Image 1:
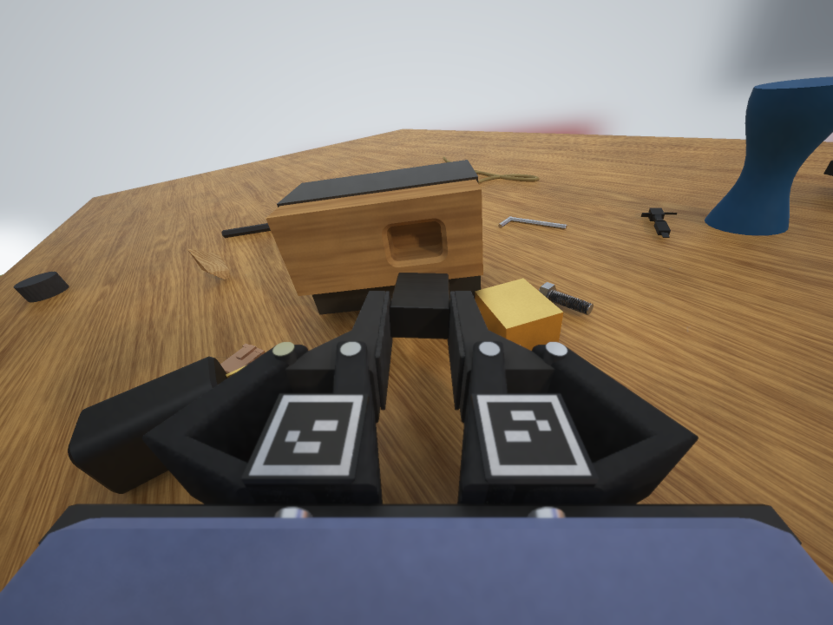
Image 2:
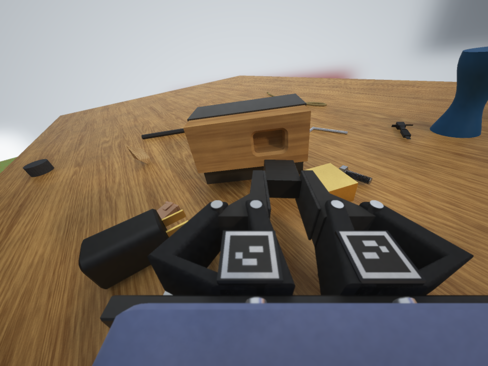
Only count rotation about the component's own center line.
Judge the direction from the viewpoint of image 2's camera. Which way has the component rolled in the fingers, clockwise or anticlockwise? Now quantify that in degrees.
0°
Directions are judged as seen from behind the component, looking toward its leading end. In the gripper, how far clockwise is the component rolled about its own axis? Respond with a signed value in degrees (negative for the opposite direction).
0
